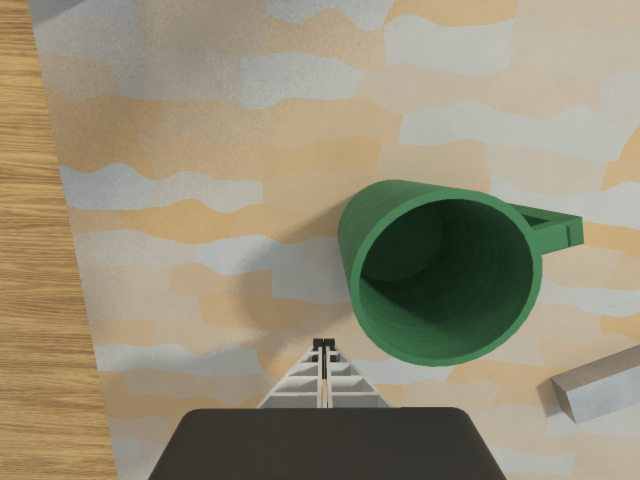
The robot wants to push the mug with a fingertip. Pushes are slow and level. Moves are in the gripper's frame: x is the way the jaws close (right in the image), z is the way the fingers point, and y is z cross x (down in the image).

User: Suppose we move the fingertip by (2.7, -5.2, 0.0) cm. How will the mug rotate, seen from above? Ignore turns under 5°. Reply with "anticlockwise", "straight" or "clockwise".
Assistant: clockwise
